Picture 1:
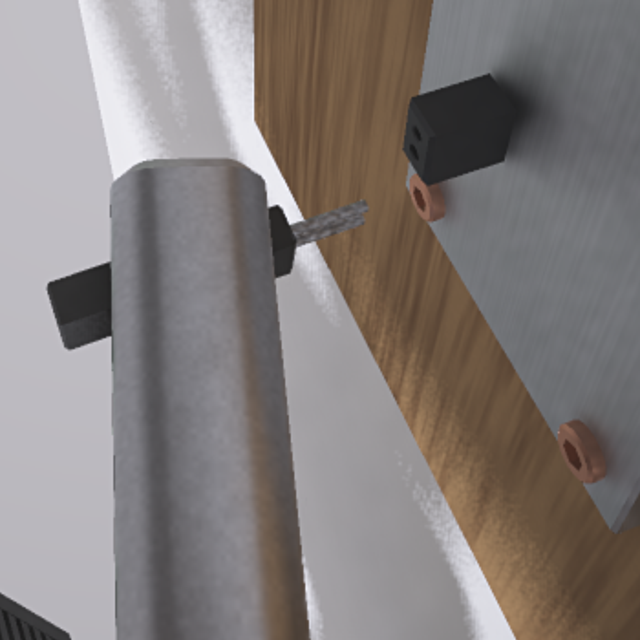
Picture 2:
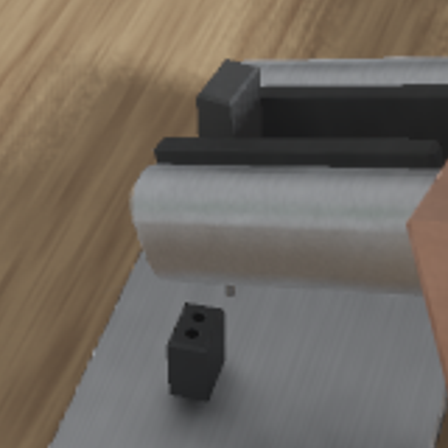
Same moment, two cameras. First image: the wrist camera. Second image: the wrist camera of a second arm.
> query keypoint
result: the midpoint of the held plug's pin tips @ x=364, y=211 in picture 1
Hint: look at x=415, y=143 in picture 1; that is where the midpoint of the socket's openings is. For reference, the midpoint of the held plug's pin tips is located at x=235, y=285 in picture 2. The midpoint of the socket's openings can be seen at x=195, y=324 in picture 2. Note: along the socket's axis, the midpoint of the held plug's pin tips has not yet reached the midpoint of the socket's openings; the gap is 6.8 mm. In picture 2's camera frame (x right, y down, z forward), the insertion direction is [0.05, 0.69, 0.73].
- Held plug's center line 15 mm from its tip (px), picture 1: x=189, y=272
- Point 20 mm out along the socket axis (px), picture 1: x=191, y=214
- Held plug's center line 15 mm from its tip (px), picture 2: x=231, y=172
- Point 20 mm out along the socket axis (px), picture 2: x=188, y=175
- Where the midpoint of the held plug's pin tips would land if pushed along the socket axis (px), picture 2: x=236, y=333
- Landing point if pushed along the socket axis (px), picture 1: x=440, y=187

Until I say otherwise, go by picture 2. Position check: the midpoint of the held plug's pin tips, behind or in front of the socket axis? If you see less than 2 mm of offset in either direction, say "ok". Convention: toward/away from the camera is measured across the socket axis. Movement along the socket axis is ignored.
ok

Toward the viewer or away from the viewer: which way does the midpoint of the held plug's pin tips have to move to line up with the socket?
Away

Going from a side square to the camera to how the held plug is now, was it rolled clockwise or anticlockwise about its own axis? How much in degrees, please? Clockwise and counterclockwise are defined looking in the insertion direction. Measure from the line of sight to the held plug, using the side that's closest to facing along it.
Hard to tell from this view: probably between 39 degrees clockwise and 11 degrees clockwise. A closer look or another angle would help.

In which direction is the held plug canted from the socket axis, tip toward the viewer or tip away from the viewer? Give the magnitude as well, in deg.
2 degrees away

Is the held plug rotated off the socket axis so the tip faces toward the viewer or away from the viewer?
Away

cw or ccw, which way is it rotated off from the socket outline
cw

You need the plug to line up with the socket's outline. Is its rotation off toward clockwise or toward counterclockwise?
It's off toward clockwise.

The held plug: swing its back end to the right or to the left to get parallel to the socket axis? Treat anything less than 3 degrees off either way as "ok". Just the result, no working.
ok

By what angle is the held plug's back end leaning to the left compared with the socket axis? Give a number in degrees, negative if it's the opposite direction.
1

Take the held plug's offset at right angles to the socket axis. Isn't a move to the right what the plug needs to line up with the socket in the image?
No
